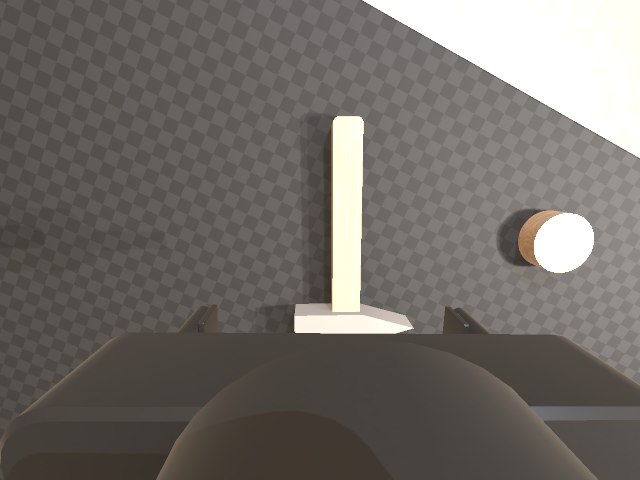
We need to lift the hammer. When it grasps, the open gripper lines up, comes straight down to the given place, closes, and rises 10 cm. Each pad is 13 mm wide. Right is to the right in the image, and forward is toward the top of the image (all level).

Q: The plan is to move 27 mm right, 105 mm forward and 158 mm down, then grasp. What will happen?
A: It swings in the fingers, since they grip too far from its center of mass.

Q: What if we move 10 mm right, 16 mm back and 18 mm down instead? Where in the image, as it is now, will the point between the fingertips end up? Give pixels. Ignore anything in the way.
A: (350, 333)

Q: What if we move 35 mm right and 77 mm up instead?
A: (520, 476)

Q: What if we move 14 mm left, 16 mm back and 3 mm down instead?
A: (300, 349)

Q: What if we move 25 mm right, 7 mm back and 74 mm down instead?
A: (362, 280)

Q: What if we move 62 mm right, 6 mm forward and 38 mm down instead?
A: (440, 278)

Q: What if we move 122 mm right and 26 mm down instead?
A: (561, 294)

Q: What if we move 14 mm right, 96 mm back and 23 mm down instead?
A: (353, 460)

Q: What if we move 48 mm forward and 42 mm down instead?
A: (327, 201)
